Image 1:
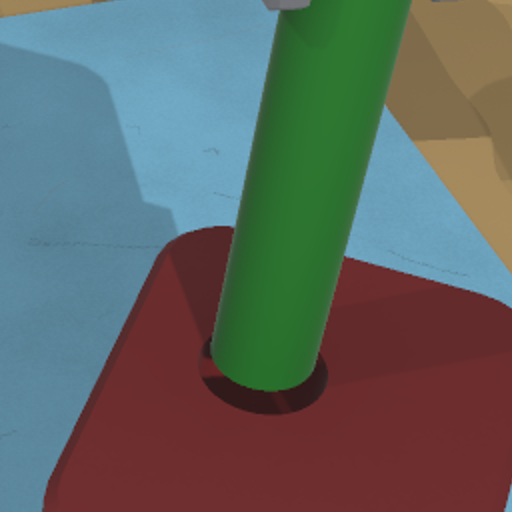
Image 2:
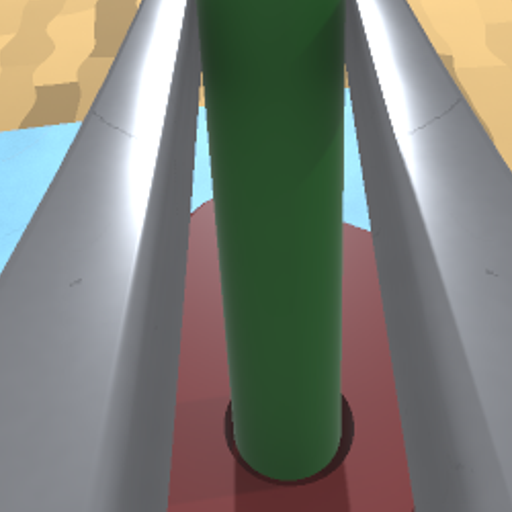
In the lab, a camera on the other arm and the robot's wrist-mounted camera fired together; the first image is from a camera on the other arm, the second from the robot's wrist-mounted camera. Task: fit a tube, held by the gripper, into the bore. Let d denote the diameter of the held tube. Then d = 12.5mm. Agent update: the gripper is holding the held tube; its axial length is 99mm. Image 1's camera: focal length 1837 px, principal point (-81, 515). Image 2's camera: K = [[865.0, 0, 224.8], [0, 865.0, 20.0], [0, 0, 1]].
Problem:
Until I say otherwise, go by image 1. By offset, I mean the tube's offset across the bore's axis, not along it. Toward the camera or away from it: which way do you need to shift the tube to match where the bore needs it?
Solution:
Toward
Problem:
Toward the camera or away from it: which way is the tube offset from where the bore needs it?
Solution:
Away
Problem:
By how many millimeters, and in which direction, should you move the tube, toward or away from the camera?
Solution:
1.4 mm toward the camera
